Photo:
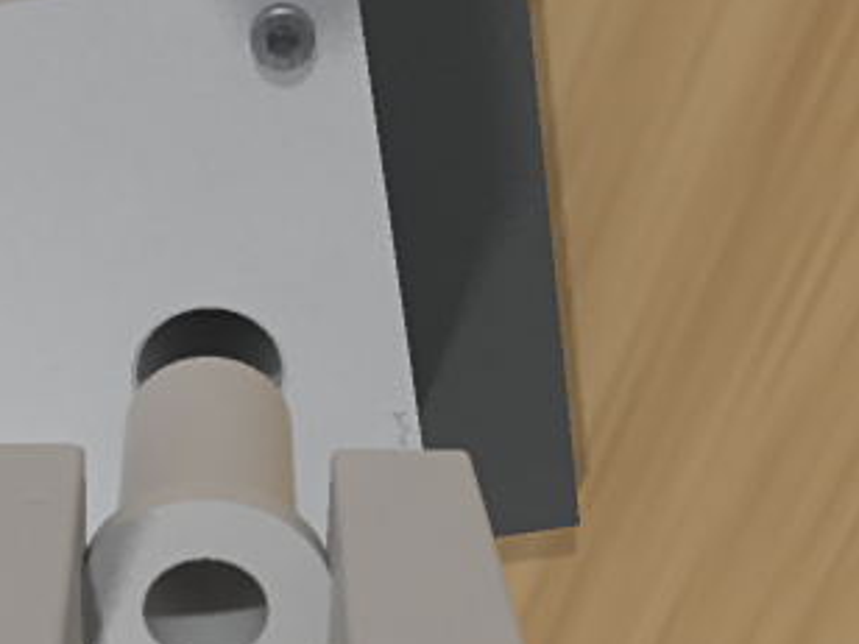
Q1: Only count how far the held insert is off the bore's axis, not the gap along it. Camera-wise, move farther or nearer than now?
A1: Farther

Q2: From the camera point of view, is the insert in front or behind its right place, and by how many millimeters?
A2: In front, 10 mm
